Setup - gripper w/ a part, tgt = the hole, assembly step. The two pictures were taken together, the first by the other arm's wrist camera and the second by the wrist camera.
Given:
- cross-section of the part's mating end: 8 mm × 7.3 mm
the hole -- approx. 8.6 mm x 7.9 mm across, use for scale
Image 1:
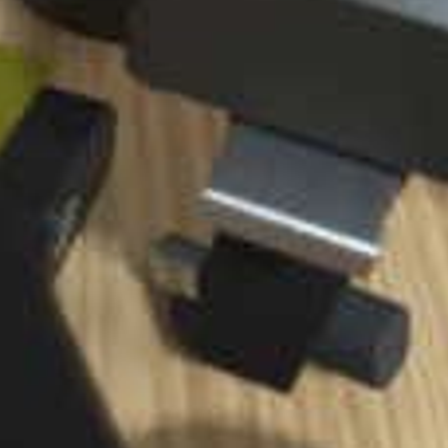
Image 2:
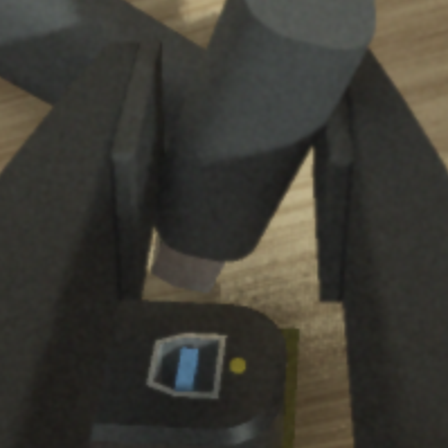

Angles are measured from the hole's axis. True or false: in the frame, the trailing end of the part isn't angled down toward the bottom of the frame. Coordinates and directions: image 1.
False

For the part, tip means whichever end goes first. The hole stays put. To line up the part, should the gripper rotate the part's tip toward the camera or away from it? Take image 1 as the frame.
Rotate the tip 20.7° toward the camera.

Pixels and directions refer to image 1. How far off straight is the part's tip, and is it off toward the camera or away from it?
20.7°, away from the camera
